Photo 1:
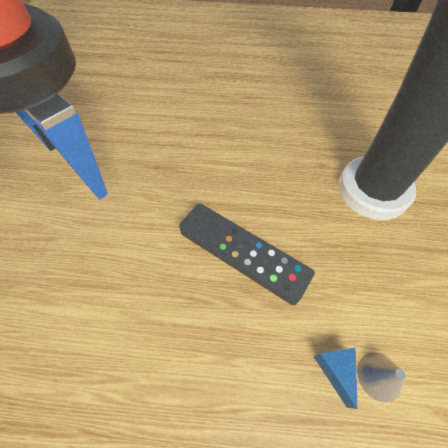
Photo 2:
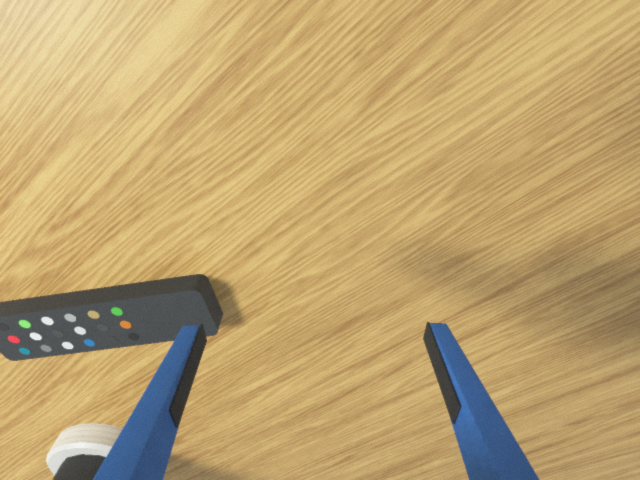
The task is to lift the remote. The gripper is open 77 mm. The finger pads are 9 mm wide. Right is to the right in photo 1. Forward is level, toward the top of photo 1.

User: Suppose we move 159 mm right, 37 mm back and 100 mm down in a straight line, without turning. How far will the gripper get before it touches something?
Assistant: About 152 mm
